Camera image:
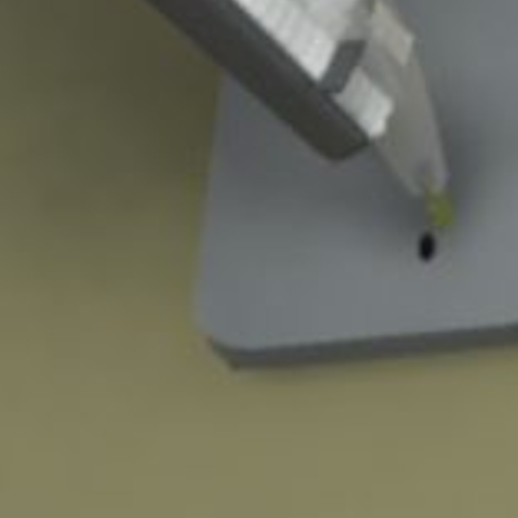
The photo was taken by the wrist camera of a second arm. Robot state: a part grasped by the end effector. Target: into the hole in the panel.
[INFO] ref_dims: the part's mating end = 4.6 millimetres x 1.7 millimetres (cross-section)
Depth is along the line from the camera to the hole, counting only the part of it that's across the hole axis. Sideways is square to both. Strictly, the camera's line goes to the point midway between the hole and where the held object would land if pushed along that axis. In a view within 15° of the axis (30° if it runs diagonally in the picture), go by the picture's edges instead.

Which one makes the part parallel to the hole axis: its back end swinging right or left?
right
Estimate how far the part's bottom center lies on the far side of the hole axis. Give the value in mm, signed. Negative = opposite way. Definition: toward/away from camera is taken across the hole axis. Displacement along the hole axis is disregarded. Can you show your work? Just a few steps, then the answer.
Bottom at (445, 222), hole at (426, 247)
Gap along the axis ≈ 0.4 mm
Pushed straight in, it lands at (446, 224)
Its miss has a component of 17.3 px away from the camera
Scale that way ≈ 5.4 px/mm
Offset = 17.3 / 5.4 = 3.2 mm
Final answer: 3.2
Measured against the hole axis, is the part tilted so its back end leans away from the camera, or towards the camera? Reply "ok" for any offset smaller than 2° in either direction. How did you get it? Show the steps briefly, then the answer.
If it were straight, the part would be seen about 46° from end-on
It's seen about 56° from end-on
Its back end leans 56 - 46 = 10° away from the camera, so its bottom points towards the camera
Final answer: away
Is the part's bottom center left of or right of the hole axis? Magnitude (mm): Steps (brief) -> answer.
Bottom at (445, 222), hole at (426, 247)
Gap along the axis ≈ 0.4 mm
Pushed straight in, it lands at (446, 224)
Its miss has a component of 25.0 px right
Scale that way ≈ 7.71 px/mm
Offset = 25.0 / 7.71 = 3.2 mm
Final answer: 3.2 mm right
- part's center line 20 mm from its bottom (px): (391, 96)
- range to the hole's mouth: 22.5 cm
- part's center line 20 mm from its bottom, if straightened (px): (412, 108)
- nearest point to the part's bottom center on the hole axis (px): (426, 245)
